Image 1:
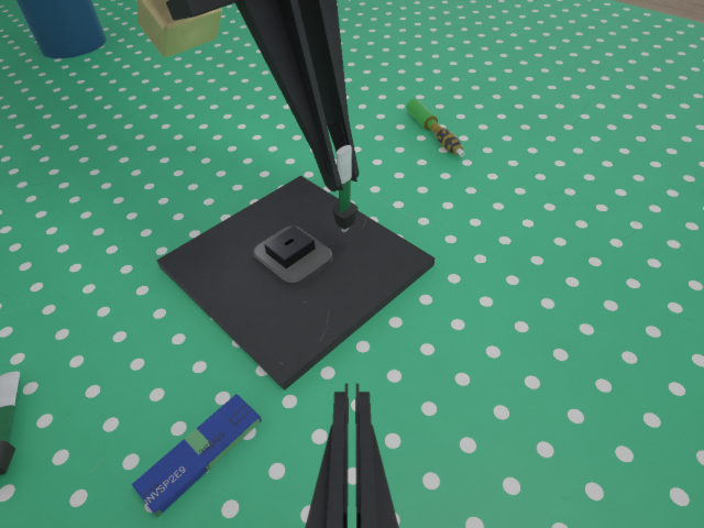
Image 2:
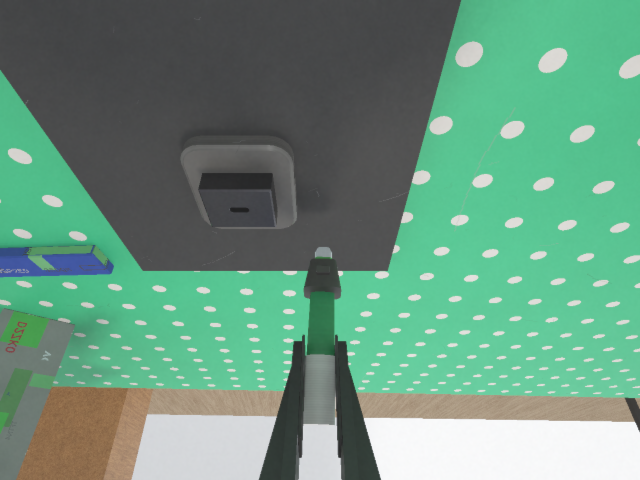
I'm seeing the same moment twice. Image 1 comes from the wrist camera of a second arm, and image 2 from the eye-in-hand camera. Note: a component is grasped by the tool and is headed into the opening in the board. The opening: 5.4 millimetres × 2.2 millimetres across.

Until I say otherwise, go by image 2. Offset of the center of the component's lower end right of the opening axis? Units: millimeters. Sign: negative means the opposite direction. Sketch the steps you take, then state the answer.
Leading end at [323, 248], opening at [239, 210]
Gap along the axis ≈ 1.8 mm
Pushed straight in, it lands at [323, 243]
Its miss has a component of 85.9 px right
Scale that way ≈ 3.42 px/mm
Offset = 85.9 / 3.42 = 25.1 mm
Final answer: 25.1
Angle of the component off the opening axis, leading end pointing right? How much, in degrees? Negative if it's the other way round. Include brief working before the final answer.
Leading end at [323, 248]
30 mm back along its center line: [320, 345]
If it were straight, that would be at [324, 342]
The difference has a component of 2.1 px left
At about 3.74 px/mm, that's 2.1 / 3.74 = 0.6 mm
Its rear end leans asin(0.6 / 30) = 1° that way, so its leading end points right
Final answer: 1
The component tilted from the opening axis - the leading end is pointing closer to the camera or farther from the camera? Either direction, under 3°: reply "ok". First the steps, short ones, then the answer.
If it were straight, the component would be seen about 56° from end-on
It's seen about 61° from end-on
Its rear end leans 61 - 56 = 5° farther from the camera, so its leading end points closer to the camera
Final answer: closer
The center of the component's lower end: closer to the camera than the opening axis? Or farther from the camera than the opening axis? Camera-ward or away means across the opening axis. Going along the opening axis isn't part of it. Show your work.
Image 2: leading end at [323, 248], opening at [239, 210]
Image 1: leading end at [345, 230], opening at [289, 241]
Let g be the gap along the axis, d the offset away from image 2's camera, and s the offset to the right in image 2
s ≈ 25.1 mm
In image 2 it looks 7.3 mm out along the axis: 0.78 g + 0.62 d - 0.09 s = 7.3
In image 1 it looks 0.7 mm out along the axis: 0.74 g - 0.61 d + 0.29 s = 0.7
Solving: g = 1.9 mm, d = 13.1 mm
Final answer: farther
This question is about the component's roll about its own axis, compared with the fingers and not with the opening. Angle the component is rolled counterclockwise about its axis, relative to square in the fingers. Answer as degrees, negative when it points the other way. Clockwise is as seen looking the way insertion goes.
0
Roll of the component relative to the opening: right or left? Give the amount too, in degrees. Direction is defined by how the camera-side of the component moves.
0°
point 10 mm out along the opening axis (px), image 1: [286, 226]
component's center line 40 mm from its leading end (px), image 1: [344, 167]
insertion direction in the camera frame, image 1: [0.05, 0.69, 0.72]
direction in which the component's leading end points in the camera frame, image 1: [0.00, 0.63, 0.78]
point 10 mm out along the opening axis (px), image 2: [234, 239]
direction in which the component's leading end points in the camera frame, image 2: [0.03, -0.86, 0.51]
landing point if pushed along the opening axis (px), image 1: [345, 232]
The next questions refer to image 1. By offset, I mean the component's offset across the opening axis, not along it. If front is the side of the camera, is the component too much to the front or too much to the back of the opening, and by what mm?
Too much to the back, 1.3 mm.
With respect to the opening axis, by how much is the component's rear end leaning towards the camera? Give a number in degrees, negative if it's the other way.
5
